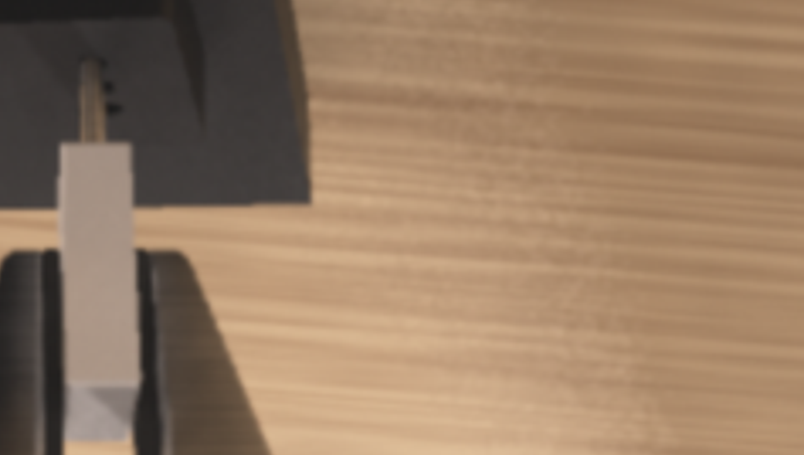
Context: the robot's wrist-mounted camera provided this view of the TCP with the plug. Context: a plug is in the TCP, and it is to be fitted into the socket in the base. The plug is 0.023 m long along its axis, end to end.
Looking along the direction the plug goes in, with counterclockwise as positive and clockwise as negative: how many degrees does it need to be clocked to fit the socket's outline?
12°
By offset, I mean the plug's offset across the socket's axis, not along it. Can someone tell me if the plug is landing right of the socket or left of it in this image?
It's landing left of it.
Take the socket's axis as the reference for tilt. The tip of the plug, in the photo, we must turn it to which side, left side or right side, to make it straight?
right
